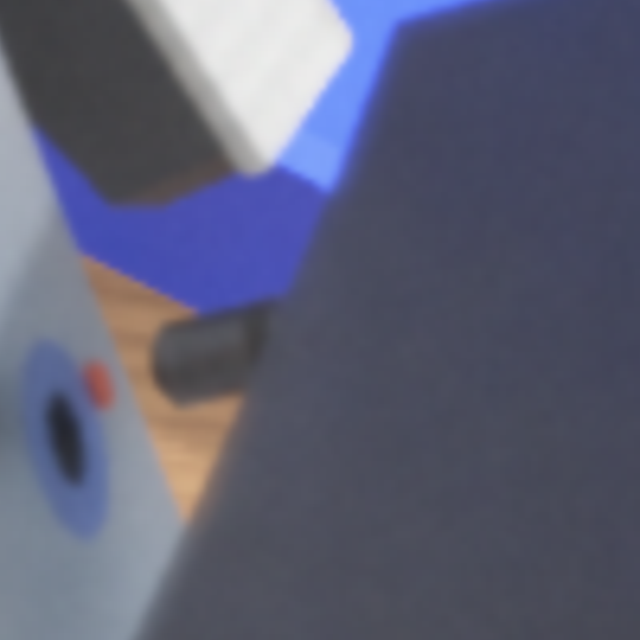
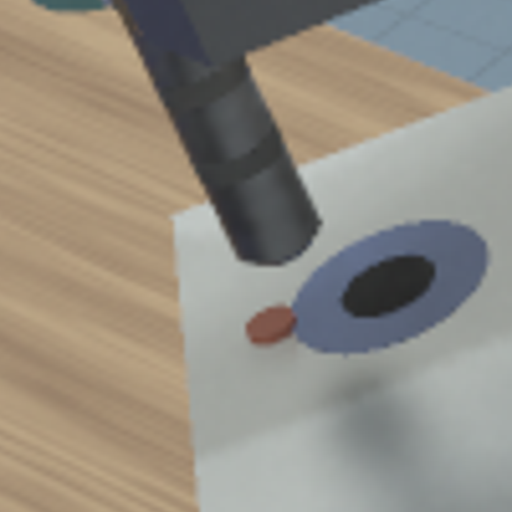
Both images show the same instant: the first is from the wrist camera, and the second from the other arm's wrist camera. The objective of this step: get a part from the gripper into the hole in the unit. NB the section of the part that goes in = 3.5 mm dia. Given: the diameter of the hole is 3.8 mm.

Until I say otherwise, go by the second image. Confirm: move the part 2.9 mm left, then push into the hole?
Not yet. That move goes the wrong way. Move the part 2.9 mm right. Then guide it straight in.
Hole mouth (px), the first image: (65, 439)
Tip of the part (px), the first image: (162, 368)
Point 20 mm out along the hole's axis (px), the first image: (549, 314)
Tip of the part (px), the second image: (283, 247)
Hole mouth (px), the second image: (388, 286)
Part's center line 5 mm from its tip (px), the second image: (232, 140)
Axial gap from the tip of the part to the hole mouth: 3.7 mm
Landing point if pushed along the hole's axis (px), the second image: (321, 323)
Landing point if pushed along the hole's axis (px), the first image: (76, 391)
